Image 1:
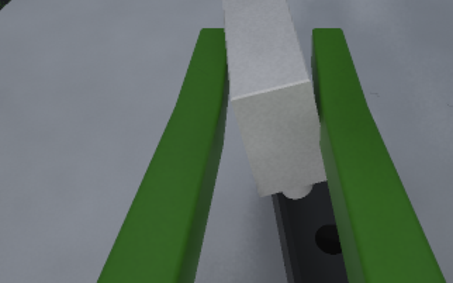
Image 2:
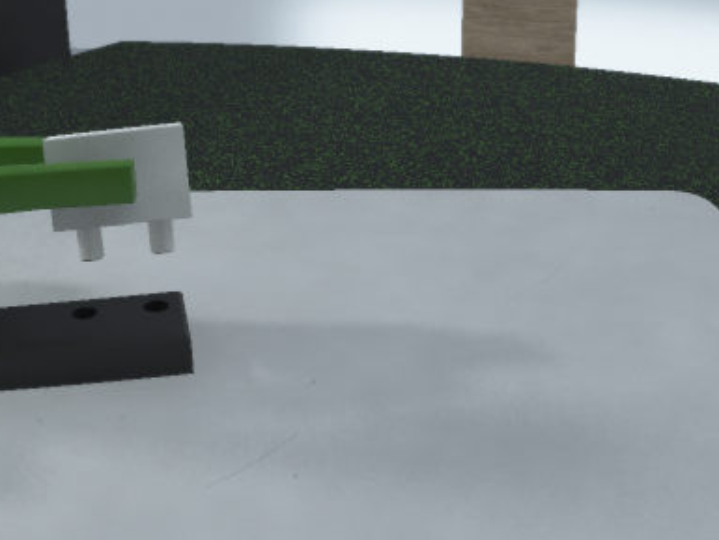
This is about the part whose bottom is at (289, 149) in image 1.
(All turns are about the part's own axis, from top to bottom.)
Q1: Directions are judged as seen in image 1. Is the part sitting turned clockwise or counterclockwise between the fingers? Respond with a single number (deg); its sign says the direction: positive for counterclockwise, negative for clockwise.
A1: 7
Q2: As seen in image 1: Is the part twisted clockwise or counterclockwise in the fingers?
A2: counterclockwise
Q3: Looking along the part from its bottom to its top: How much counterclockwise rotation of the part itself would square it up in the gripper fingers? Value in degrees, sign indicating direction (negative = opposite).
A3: 7
